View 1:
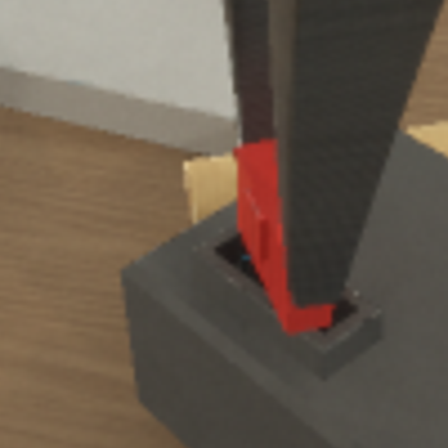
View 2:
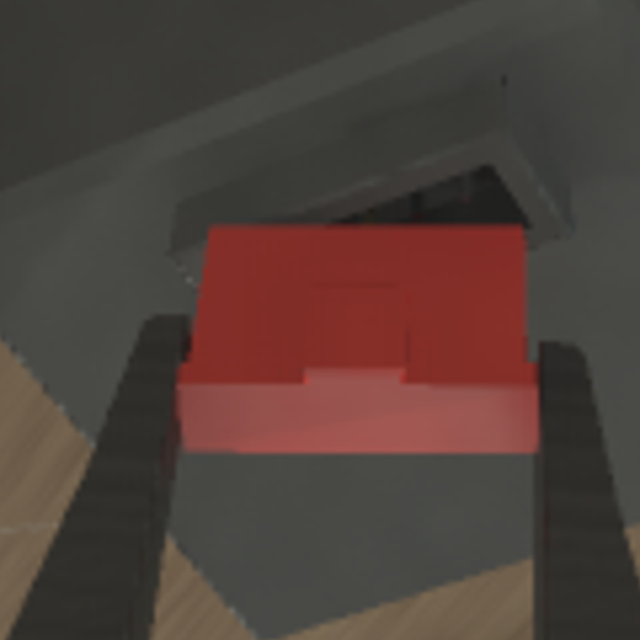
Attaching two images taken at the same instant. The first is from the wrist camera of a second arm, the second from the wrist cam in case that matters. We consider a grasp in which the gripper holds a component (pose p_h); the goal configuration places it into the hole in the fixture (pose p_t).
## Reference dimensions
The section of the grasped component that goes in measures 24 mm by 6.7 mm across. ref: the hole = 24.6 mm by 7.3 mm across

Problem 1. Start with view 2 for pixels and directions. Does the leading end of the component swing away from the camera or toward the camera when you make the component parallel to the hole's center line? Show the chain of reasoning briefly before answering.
If it were straight, the component would be seen about 44° from end-on
It's seen about 47° from end-on
Its tail end leans 47 - 44 = 3° away from the camera, so its leading end points toward the camera
So: away

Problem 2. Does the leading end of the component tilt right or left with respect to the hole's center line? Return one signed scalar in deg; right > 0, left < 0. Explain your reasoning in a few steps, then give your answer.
Leading end at (368, 255)
10 mm back along its center line: (361, 357)
If it were straight, that would be at (365, 353)
The difference has a component of 4.0 px left
At about 13.68 px/mm, that's 4.0 / 13.68 = 0.3 mm
Its tail end leans asin(0.3 / 10) = 2° that way, so its leading end points right
So: 2

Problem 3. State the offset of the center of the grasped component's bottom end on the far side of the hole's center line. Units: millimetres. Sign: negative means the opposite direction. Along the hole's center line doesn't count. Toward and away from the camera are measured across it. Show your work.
View 2: leading end at (368, 255), hole at (369, 248)
View 1: leading end at (282, 274), hole at (283, 278)
Let g be the gap along the axis, d the offset away from view 2's camera, and s the offset to the right in view 2
s ≈ 0.0 mm
In view 2 it looks 0.5 mm out along the axis: 0.7 g + 0.72 d = 0.5
In view 1 it looks -0.2 mm across the axis (right is positive): 0.97 d - 0.22 s = -0.2
Solving: g = 0.9 mm, d = -0.2 mm
So: -0.2

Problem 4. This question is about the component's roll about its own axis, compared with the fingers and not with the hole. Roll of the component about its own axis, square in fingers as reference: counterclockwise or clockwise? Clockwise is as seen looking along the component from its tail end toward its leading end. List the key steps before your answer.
Across its leading end, its midline runs from (214, 255) to (524, 254)
Square in the fingers, that would run from (214, 245) to (524, 265)
So it's rolled about 5° counterclockwise
So: counterclockwise

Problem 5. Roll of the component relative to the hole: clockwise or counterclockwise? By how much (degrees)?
clockwise, 24°

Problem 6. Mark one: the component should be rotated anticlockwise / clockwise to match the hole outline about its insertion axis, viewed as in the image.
anticlockwise
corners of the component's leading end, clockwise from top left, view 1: (236, 226), (277, 218), (331, 326), (286, 336)
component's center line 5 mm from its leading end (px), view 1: (282, 250)
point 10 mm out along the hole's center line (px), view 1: (282, 229)
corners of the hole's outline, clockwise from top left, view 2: (208, 268), (490, 162), (533, 227), (254, 329)
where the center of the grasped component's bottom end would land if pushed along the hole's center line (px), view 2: (368, 246)
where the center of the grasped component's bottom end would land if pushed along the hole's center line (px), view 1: (282, 278)
